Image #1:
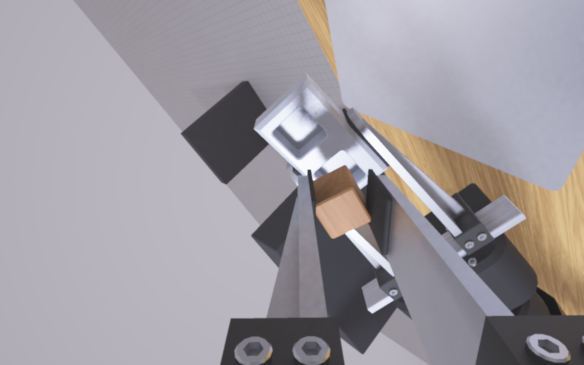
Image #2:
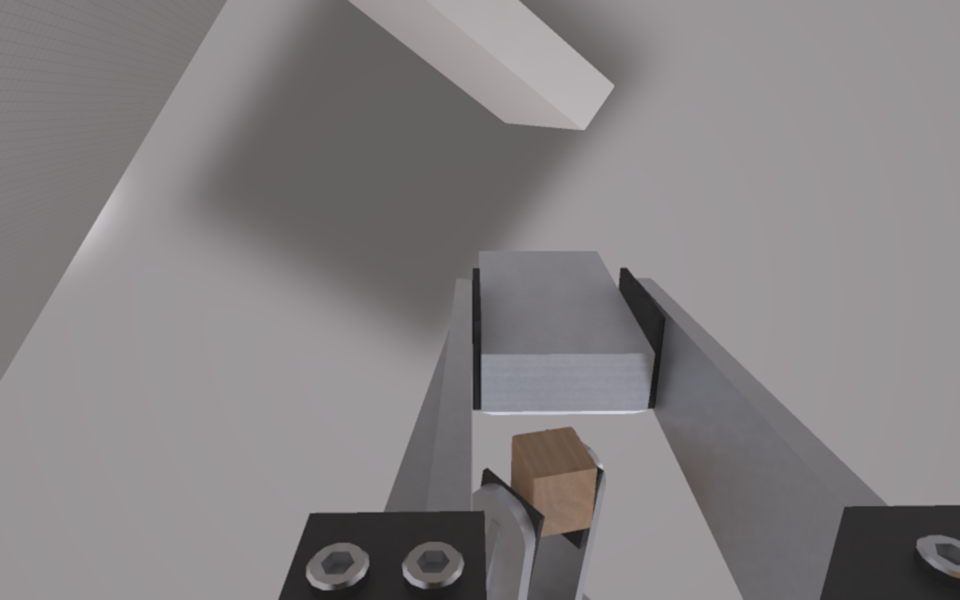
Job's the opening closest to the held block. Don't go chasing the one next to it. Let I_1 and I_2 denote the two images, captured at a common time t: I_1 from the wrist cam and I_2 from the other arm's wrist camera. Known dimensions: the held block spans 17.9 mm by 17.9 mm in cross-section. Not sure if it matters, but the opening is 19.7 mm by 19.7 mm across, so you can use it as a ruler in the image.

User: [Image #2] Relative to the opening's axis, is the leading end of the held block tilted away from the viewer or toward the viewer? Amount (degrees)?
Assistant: 0 degrees
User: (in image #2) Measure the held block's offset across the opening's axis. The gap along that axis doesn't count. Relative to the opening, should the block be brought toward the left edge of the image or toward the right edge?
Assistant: It should be brought toward the right edge.
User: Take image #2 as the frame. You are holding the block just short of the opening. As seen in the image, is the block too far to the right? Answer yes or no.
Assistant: No
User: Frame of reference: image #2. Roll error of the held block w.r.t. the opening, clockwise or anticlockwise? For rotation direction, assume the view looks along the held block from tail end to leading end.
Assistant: Clockwise
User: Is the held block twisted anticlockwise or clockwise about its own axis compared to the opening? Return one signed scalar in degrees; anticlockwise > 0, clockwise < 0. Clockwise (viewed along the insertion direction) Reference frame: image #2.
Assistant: -13
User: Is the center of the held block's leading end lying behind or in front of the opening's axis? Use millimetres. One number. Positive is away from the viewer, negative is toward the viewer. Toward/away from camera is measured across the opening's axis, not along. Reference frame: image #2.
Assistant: 7.8
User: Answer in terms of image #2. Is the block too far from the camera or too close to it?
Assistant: Too far from the camera, by 7.8 mm.
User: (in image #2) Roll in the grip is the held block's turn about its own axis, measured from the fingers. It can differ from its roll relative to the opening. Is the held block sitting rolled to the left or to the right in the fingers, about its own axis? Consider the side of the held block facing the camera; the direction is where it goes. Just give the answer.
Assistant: Left
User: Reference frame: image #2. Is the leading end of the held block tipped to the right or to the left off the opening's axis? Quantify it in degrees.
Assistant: 0 degrees
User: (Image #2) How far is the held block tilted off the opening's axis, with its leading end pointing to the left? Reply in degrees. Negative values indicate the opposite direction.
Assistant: 0
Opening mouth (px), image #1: (340, 175)
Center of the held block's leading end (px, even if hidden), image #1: (336, 188)
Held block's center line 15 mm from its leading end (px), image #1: (340, 206)
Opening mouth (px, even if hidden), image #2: (566, 382)
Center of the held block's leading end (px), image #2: (553, 449)
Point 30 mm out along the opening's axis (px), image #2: (559, 484)
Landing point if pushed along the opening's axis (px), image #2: (558, 365)
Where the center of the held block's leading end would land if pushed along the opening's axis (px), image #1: (331, 163)
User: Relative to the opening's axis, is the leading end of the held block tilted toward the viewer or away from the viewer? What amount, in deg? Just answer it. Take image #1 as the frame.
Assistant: 0 degrees
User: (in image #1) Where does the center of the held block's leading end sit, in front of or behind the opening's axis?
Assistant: In front
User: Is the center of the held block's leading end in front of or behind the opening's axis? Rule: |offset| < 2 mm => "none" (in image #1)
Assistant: In front
